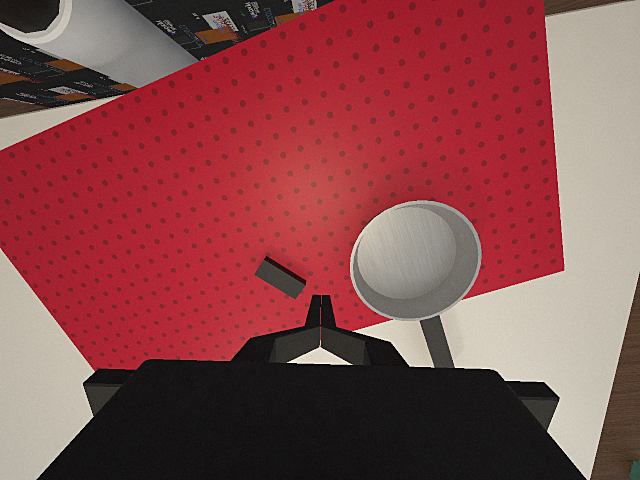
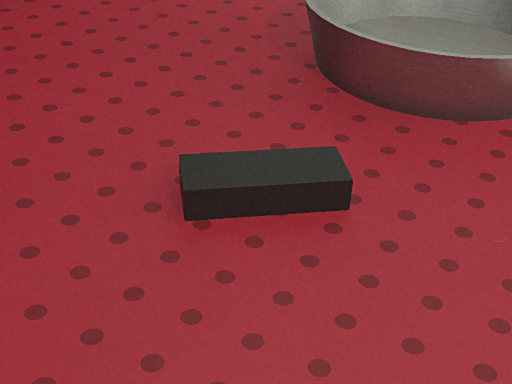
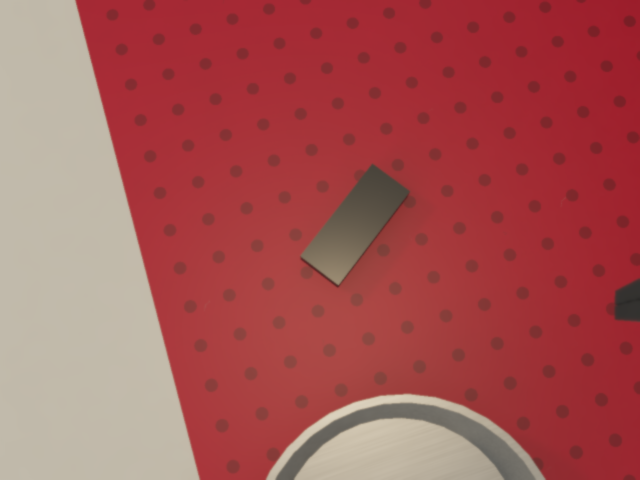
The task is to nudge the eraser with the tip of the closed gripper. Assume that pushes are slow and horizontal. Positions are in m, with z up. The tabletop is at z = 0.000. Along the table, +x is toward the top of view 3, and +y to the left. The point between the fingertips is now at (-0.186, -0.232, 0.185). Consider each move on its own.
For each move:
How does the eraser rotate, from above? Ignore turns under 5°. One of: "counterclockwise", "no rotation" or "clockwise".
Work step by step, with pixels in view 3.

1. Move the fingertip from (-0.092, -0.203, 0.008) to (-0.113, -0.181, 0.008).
Center of mass: (355, 225)
Path: (433, 153) to (391, 192)
The line of the push goes through the center of mass.
That leaves almost no lever to turn it.
Answer: no rotation

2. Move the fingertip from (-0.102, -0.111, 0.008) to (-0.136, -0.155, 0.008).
Center of mass: (355, 225)
Path: (252, 172) to (340, 238)
Looking along the push, its line passes 0.010 m right of the center of mass.
Pushing on the right turns it counterclockwise.
Answer: counterclockwise

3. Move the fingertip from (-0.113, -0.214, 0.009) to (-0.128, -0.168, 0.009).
Center of mass: (355, 225)
Path: (455, 193) to (366, 221)
The line of the push goes through the center of mass.
The fingertip meets that side 55° from head-on, so it slides along it, and the force ends up right of the center of mass.
That turns it counterclockwise.
Answer: counterclockwise
